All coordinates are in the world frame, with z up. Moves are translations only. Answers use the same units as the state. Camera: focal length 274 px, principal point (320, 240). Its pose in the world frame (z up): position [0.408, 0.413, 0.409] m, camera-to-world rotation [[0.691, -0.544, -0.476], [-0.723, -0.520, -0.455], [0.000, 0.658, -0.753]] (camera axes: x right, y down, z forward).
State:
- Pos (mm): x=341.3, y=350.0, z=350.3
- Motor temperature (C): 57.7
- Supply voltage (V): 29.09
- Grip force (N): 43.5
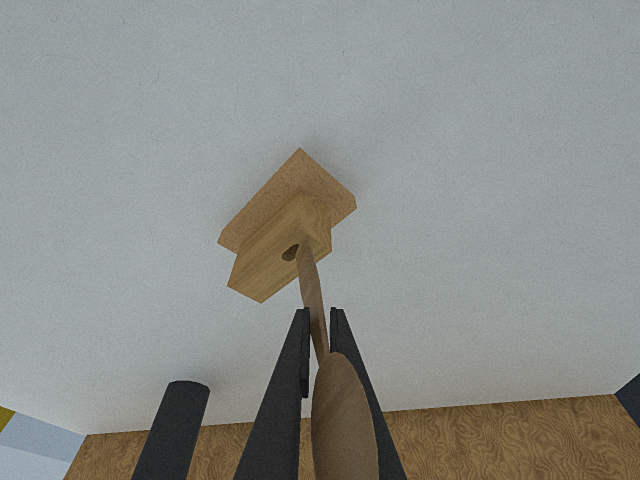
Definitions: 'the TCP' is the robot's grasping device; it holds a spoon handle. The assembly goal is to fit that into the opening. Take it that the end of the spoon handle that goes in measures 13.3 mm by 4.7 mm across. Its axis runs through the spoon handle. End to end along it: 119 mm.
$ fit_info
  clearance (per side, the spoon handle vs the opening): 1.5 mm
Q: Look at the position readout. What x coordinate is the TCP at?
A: 341.3
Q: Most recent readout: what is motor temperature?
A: 57.7 C
